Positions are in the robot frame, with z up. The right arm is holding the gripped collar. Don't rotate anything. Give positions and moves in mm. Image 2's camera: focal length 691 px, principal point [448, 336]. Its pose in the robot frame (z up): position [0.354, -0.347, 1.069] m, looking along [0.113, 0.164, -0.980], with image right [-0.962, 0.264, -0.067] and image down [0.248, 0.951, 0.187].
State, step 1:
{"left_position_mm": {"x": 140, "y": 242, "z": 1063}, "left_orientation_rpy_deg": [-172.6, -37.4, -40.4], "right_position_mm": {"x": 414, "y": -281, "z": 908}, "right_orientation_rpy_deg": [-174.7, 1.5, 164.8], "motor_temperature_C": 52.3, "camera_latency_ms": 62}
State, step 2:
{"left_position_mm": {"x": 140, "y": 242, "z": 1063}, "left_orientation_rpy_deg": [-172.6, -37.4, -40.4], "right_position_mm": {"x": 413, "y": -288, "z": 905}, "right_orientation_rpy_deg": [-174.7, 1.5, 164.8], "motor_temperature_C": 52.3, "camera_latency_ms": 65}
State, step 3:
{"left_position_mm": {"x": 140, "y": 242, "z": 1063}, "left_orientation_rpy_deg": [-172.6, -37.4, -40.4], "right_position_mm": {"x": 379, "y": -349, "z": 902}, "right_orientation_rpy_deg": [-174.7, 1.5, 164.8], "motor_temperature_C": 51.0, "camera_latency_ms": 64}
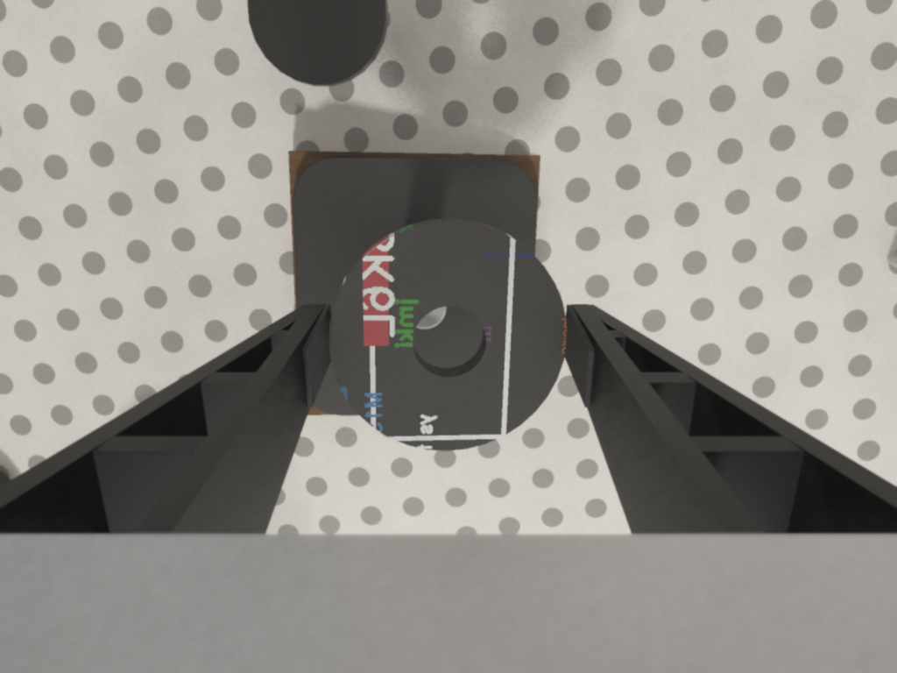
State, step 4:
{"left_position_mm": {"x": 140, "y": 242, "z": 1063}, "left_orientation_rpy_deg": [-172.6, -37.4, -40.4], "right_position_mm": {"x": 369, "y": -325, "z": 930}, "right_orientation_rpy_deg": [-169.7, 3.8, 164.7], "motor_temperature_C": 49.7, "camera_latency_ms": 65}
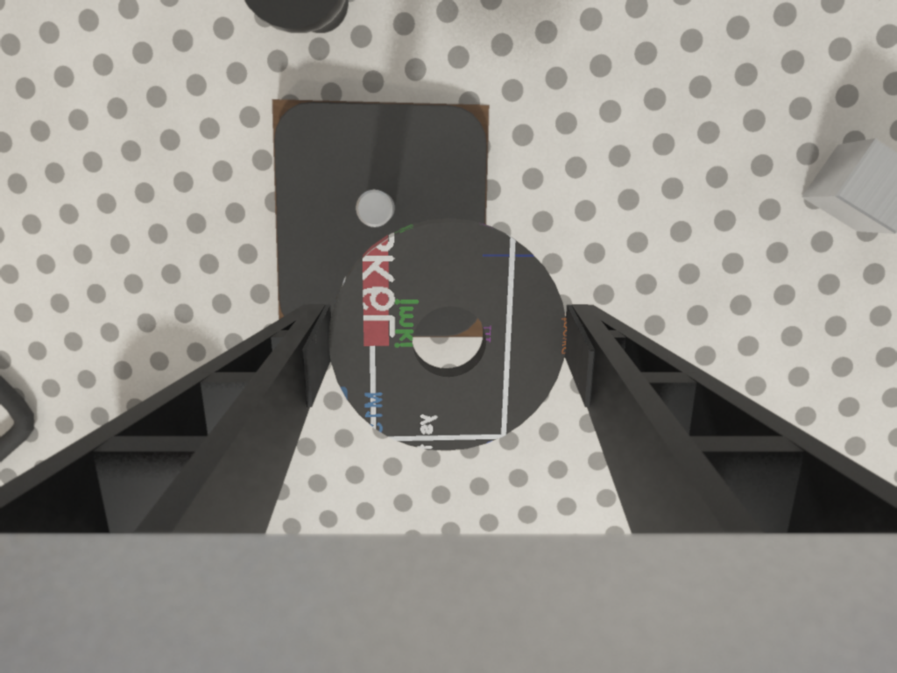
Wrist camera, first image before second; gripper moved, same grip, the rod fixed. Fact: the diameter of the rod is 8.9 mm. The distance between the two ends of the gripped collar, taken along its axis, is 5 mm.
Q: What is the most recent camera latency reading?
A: 65 ms
